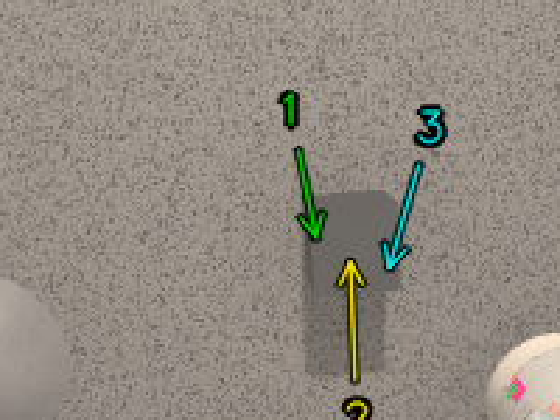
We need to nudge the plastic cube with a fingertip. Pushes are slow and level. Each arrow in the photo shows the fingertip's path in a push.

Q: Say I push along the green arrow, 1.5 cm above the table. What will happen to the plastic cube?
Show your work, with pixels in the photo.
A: The push goes from (298, 149) to (315, 237).
In the photo, it goes mostly down.
The center of mass is at (350, 241).
The push's line passes left of the center of mass.
Pushing down, left of the center of mass, turns it counterclockwise.
Answer: It slides, and turns counterclockwise by about 20° (seen from above).
